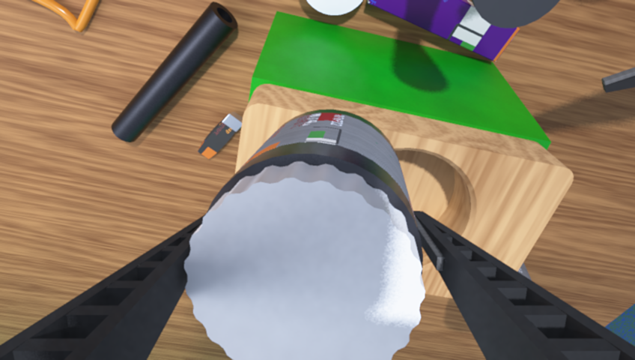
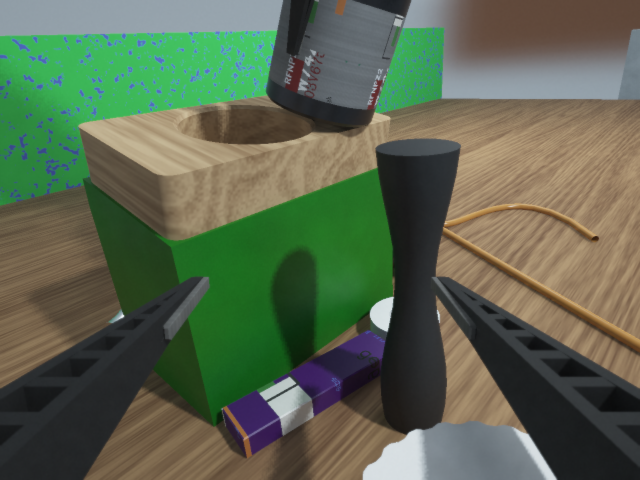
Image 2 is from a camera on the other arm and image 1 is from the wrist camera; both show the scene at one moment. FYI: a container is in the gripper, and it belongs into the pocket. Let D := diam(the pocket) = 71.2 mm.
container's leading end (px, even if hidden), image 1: (328, 179)
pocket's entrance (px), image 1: (397, 219)
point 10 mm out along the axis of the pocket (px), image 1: (401, 231)
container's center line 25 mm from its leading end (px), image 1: (323, 201)
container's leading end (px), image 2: (318, 108)
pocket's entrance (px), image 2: (246, 122)
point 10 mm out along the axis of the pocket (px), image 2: (245, 103)
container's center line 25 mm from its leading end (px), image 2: (330, 62)
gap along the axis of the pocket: 6 mm
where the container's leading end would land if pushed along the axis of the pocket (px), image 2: (318, 118)
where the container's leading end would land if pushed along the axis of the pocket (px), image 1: (328, 172)

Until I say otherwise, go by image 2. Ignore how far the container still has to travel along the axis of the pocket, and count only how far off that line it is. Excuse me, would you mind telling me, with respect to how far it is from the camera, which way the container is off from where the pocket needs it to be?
Too far from the camera

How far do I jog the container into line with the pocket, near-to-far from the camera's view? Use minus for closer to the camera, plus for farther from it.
-13 mm

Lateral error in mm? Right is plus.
40 mm

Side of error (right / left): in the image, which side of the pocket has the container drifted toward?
Right

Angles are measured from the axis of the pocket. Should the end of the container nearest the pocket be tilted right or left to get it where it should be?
right

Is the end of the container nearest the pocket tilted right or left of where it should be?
left

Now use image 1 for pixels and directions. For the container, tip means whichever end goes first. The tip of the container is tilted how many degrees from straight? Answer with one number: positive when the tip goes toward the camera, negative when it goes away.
-11°

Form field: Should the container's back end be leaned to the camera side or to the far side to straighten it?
The back end should be leaned 11° to the far side.
